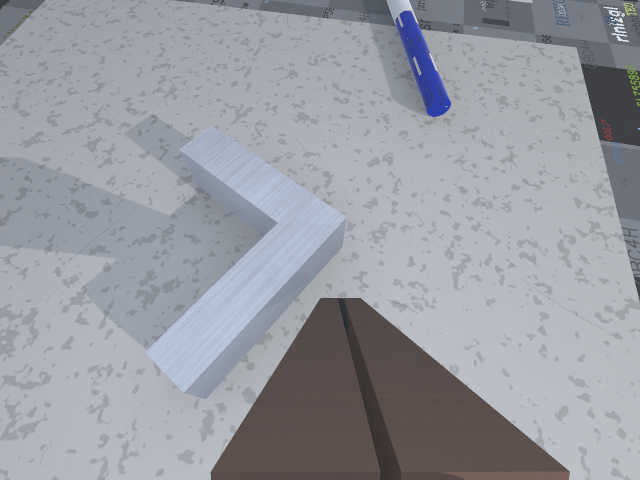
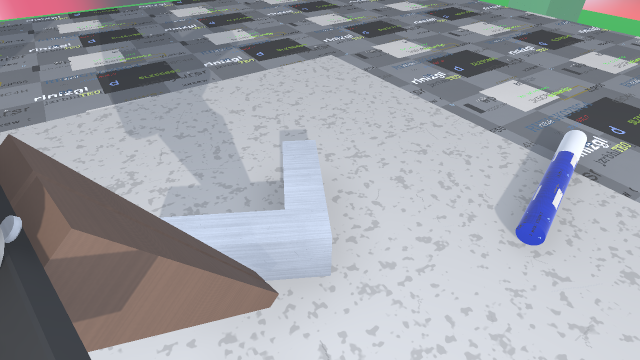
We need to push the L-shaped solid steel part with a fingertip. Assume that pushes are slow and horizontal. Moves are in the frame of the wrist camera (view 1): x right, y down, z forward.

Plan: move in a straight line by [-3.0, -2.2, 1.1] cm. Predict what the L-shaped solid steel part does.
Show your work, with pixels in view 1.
The push goes from [340, 304] to [275, 254].
In view 1, it goes mostly left.
The center of mass is at [254, 243]. Projected to the push's height, it's at [251, 235].
The push's line passes through the center of mass.
Pushing left, through the center of mass, slides it with almost no turn.
Answer: It slides along with almost no turn.

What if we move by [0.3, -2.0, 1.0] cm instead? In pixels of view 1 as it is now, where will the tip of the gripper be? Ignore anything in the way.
[344, 257]

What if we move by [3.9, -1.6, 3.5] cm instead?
[409, 263]
